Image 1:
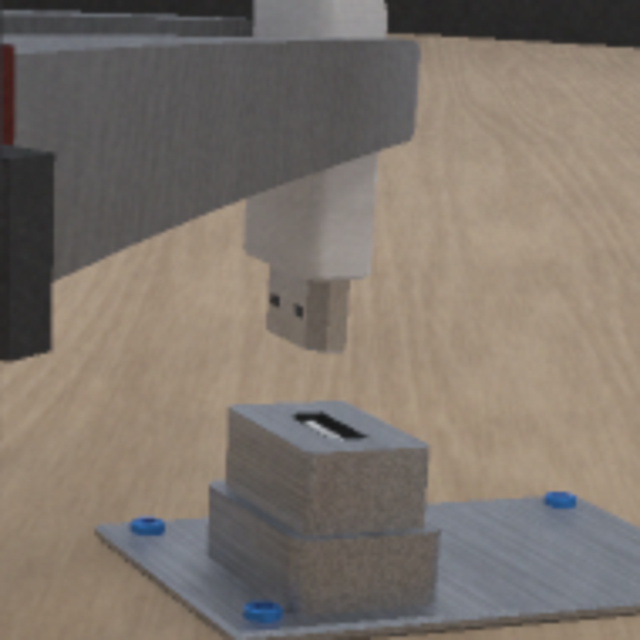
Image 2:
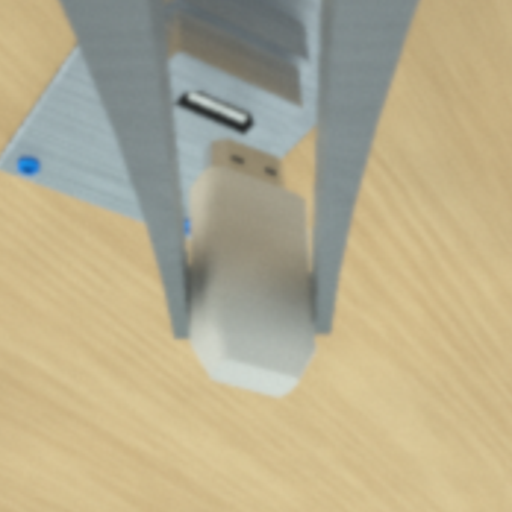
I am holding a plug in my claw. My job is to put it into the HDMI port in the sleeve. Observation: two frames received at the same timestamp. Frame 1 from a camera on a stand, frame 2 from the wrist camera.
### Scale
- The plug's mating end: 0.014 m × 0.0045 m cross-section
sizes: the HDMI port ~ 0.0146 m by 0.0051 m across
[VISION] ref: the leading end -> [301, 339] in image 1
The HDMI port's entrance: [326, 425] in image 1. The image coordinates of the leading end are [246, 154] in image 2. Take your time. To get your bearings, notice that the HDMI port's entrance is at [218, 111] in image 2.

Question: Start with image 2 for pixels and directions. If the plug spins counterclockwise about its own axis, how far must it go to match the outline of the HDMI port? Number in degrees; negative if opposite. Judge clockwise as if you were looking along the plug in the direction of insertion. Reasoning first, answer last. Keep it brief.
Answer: Across its leading end, its midline runs from [209, 141] to [282, 167]
Matched to the HDMI port, that would run from [211, 139] to [280, 170]
So it's rolled about 5° counterclockwise
=> -5
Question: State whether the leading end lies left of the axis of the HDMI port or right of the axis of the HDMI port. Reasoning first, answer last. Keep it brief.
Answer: Leading end at [246, 154], HDMI port at [218, 111]
Gap along the axis ≈ 9.8 mm
Pushed straight in, it lands at [244, 111]
Its miss has a component of 25.9 px right
Scale that way ≈ 5.79 px/mm
Offset = 25.9 / 5.79 = 4.5 mm
=> Right
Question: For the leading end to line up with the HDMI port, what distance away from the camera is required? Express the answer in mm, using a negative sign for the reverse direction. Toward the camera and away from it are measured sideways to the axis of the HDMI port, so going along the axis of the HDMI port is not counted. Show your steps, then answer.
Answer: Image 2: leading end at [246, 154], HDMI port at [218, 111]
Image 1: leading end at [301, 339], HDMI port at [326, 425]
Let g be the gap along the axis, d the offset away from image 2's camera, and s the offset to the right in image 2
s ≈ 4.5 mm
In image 2 it looks 7.4 mm out along the axis: 0.72 g + 0.7 d - 0.01 s = 7.4
In image 1 it looks 10.1 mm out along the axis: 0.98 g + 0.19 d + 0.11 s = 10.1
Solving: g = 9.7 mm, d = 0.7 mm
=> -0.7
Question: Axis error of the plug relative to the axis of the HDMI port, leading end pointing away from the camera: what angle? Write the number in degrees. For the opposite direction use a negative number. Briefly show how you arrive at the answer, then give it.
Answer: Leading end at [246, 154]
30 mm back along its center line: [251, 298]
If it were straight, that would be at [256, 300]
The difference has a component of 2.1 px towards the camera
At about 3.68 px/mm, that's 2.1 / 3.68 = 0.6 mm
Its rear end leans asin(0.6 / 30) = 1° that way, so its leading end points away from the camera
=> 1
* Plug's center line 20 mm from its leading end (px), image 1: [310, 172]
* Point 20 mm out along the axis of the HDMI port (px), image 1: [334, 260]
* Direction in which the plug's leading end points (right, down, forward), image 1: [-0.07, 0.92, 0.39]
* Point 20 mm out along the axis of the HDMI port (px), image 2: [222, 201]
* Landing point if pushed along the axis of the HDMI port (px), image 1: [297, 419]
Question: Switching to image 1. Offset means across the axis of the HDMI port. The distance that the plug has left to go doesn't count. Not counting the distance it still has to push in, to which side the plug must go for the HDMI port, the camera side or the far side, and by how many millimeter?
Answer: To the camera side, 2.7 mm.
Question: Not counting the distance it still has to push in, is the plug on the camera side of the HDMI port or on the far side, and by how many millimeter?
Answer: On the far side, 2.7 mm.
